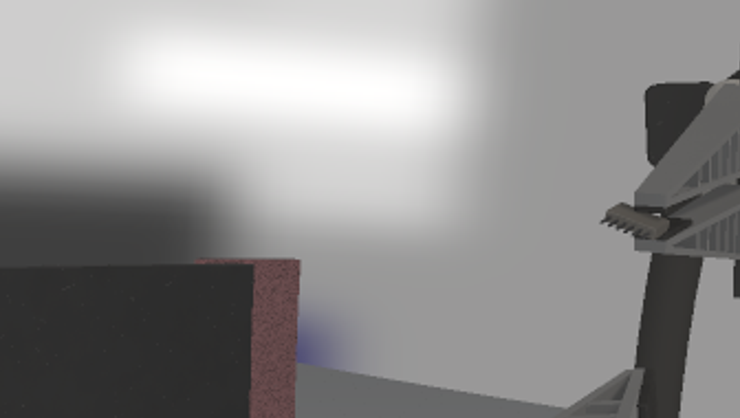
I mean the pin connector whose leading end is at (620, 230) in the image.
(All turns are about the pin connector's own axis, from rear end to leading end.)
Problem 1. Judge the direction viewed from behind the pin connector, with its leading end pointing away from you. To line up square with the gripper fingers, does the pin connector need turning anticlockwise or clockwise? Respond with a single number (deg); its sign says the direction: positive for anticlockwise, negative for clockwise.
-16.7
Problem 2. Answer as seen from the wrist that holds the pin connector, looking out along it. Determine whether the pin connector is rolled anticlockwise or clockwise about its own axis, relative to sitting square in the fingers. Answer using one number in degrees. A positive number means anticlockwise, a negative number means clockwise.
16.7
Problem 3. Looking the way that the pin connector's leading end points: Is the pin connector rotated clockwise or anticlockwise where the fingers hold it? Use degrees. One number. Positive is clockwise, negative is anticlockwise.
-16.7
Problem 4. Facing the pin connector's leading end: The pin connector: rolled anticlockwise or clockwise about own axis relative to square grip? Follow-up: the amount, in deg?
Clockwise, 16.7°
